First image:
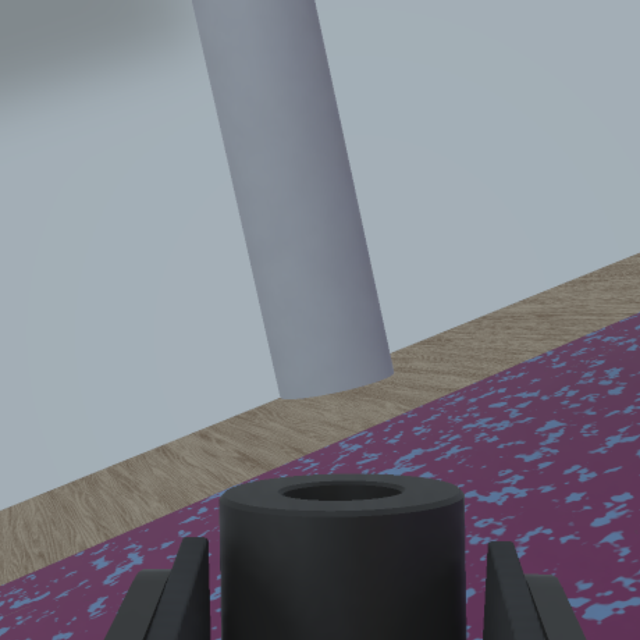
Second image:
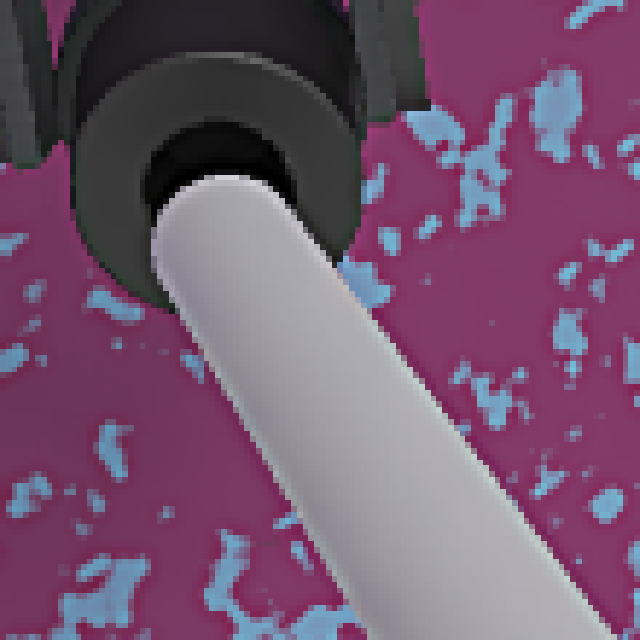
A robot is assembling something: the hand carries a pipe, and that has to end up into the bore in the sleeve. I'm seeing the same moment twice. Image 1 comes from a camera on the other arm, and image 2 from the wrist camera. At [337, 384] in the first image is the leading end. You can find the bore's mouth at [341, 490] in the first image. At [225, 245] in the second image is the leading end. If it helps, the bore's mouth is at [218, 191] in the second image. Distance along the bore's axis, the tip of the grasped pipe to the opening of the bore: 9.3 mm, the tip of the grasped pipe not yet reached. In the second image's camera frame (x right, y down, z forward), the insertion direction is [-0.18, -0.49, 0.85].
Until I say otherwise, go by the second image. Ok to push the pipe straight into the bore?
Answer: No. Swing the pipe's rear end 11° left and 6° away from the camera, pivoting on its leading end. Then slide it straight in.
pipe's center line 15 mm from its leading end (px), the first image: [300, 217]
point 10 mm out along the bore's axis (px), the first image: [340, 376]
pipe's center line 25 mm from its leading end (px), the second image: [305, 365]
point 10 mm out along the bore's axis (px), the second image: [221, 247]
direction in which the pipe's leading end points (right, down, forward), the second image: [-0.37, -0.38, 0.85]
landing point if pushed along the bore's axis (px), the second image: [222, 193]
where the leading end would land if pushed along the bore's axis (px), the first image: [338, 489]
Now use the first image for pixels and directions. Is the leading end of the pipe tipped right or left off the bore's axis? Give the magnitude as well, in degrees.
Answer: 11° right
